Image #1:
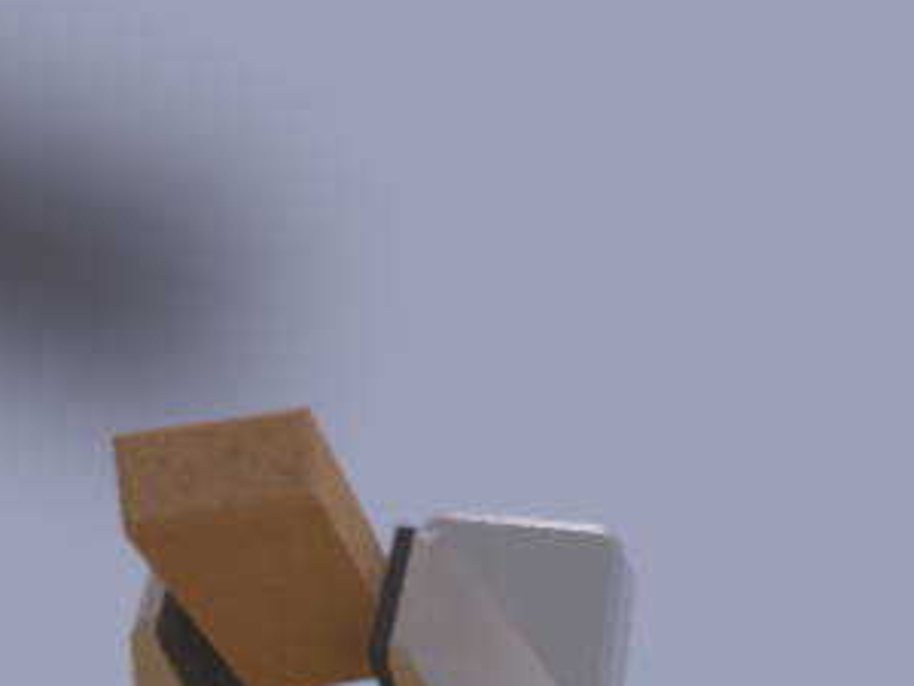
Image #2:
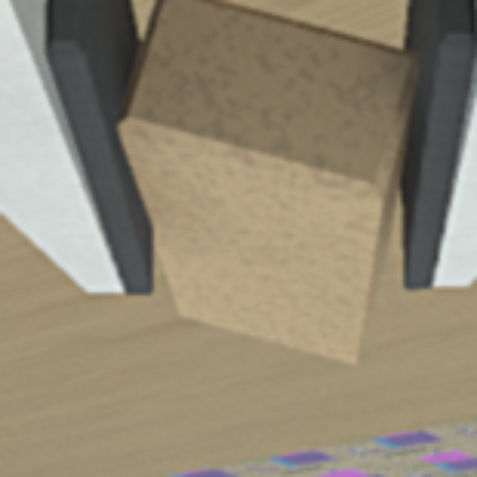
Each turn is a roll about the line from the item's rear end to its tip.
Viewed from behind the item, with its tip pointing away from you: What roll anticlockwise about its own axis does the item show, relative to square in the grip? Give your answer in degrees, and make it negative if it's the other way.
-17
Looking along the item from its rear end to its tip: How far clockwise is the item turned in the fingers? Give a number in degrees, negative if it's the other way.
17
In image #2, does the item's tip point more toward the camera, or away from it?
away
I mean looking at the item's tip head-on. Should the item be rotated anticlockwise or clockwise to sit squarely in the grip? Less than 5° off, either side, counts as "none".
clockwise
